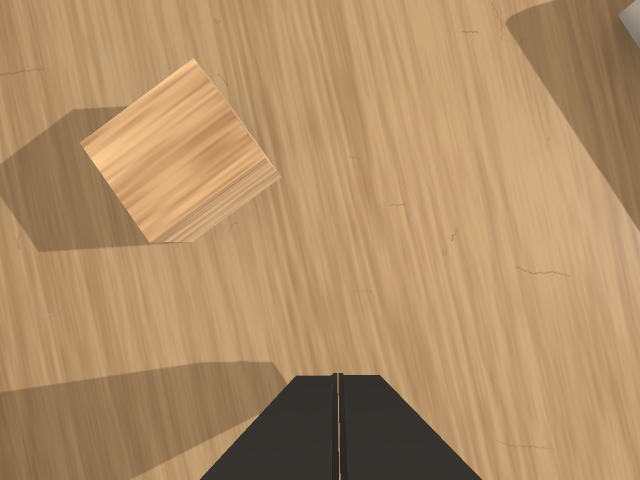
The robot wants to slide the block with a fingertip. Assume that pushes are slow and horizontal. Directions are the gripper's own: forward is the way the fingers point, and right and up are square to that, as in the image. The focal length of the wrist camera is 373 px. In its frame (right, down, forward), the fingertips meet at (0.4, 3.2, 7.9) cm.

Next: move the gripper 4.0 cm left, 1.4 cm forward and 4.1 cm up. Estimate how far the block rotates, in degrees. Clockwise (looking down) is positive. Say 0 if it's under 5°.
43
